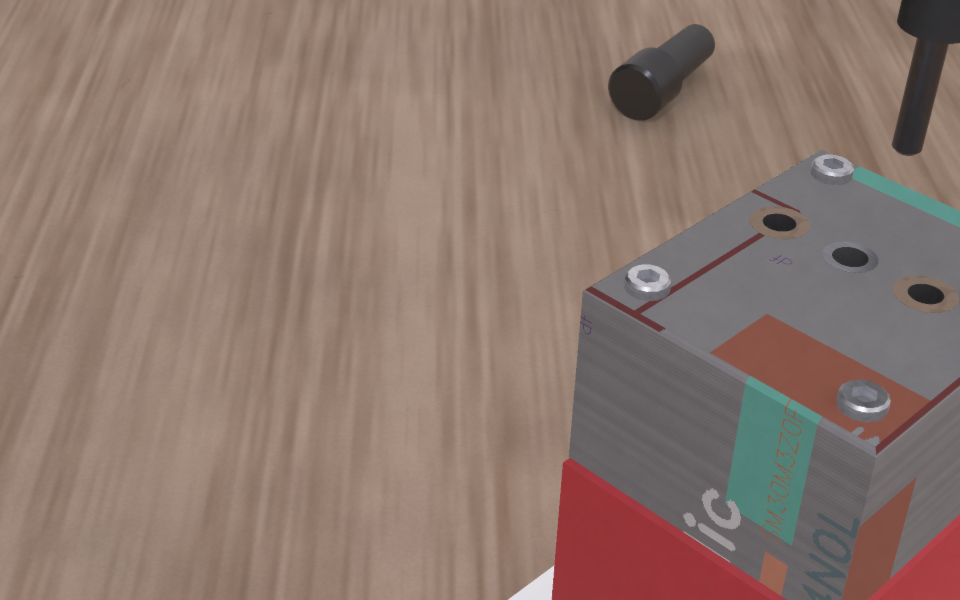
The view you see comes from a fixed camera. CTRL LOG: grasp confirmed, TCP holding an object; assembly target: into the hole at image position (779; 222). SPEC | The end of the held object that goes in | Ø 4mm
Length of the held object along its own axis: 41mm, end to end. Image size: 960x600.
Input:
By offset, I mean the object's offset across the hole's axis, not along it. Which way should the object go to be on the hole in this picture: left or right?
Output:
left
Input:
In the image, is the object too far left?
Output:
No
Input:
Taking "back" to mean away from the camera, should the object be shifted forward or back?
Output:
forward
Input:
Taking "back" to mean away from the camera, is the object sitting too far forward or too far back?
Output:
too far back
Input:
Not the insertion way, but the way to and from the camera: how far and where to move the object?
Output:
13.4 mm closer to the camera
